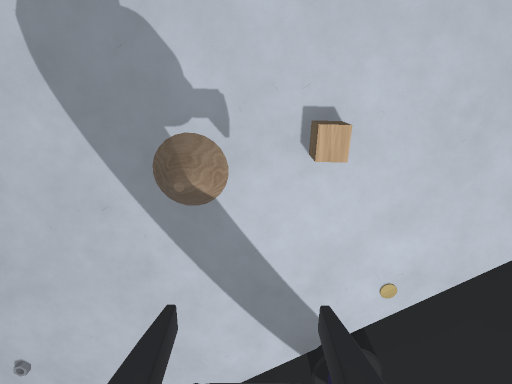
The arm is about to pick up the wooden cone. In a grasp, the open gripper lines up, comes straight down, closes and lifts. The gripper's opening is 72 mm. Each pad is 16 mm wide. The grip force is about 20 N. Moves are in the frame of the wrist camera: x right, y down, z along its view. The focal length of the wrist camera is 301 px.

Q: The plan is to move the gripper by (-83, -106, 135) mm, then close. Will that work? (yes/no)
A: no

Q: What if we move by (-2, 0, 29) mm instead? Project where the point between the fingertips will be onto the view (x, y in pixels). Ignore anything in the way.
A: (246, 297)

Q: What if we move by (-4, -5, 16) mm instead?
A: (242, 296)

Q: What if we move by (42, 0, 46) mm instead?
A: (312, 288)

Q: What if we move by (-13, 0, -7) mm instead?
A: (220, 323)

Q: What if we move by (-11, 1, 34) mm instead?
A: (231, 296)

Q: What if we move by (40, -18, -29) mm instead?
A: (343, 302)

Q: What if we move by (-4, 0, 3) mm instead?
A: (241, 315)

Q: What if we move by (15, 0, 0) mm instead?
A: (277, 317)
